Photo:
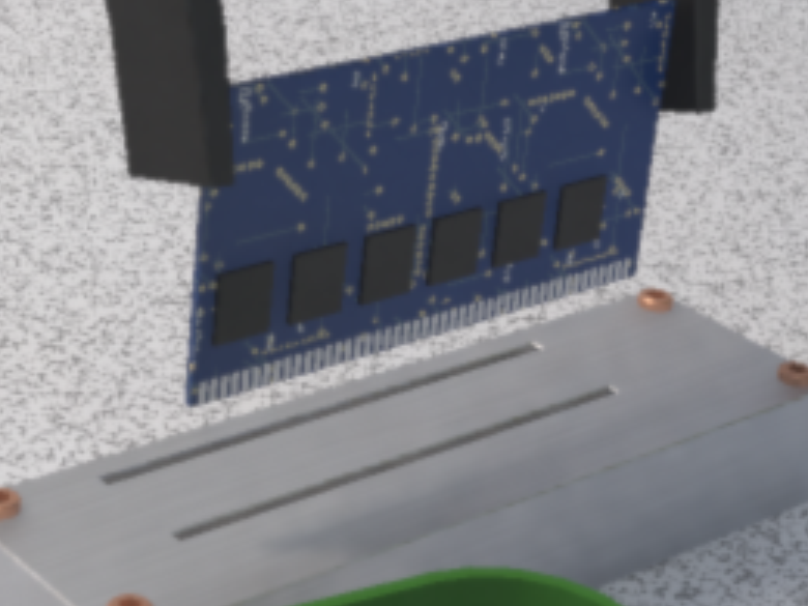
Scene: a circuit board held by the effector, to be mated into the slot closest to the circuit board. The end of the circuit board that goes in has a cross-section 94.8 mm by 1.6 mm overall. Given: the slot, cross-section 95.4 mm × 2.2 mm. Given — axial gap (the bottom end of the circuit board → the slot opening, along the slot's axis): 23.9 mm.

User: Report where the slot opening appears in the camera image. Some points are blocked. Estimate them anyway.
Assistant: (411, 456)

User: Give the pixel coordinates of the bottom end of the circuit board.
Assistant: (426, 335)

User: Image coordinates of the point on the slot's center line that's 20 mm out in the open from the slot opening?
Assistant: (423, 348)

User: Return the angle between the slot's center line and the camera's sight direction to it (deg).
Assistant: 61

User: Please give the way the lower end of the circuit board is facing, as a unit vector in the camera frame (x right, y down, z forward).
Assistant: [-0.09, 0.92, 0.38]

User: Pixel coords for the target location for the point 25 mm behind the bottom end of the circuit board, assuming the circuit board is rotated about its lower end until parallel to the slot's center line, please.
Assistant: (442, 192)

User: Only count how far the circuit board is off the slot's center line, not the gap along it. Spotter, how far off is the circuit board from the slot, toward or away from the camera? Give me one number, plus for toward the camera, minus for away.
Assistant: +3.0 mm

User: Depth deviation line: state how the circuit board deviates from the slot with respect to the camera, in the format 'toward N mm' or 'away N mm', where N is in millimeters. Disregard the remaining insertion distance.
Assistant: toward 3.0 mm

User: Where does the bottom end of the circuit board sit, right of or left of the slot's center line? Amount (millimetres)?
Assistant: 0.4 mm right

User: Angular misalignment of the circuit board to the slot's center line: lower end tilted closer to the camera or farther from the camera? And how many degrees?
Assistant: 0°

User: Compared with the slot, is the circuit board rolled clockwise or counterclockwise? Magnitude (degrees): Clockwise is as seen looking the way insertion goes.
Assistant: 0°

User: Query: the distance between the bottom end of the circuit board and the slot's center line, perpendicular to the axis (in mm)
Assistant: 3.0
